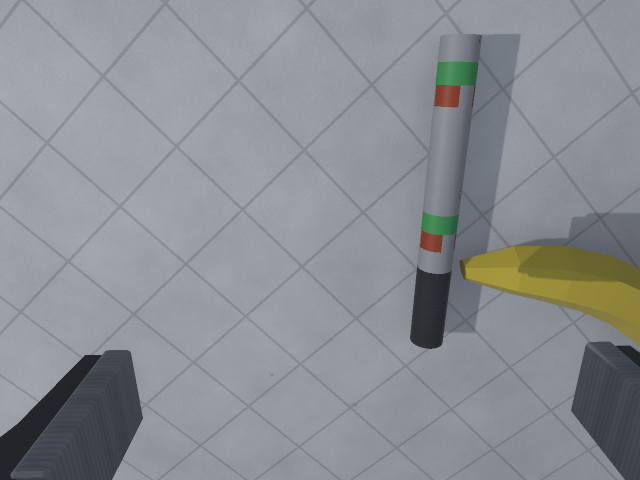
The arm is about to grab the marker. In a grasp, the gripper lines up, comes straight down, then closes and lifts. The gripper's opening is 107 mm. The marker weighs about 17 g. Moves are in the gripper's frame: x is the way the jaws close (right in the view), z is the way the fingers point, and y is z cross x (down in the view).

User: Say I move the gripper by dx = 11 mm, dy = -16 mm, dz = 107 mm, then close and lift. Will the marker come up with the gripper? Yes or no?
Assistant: Yes

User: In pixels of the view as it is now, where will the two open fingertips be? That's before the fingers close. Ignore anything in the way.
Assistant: (244, 203) and (476, 200)

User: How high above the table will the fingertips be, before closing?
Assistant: 4 mm

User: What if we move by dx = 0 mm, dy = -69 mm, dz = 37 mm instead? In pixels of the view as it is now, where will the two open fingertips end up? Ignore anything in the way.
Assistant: (151, 80) and (547, 75)

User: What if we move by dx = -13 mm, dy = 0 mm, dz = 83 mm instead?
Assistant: (180, 257) and (434, 253)

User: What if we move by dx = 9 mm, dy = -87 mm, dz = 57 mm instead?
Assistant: (197, 17) and (555, 14)

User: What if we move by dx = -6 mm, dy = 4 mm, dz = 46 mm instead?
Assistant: (171, 307) and (482, 302)

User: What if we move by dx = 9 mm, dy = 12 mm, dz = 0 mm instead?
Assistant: (180, 423) and (602, 415)

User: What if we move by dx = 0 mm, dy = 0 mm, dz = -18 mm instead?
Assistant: (105, 440) and (624, 430)
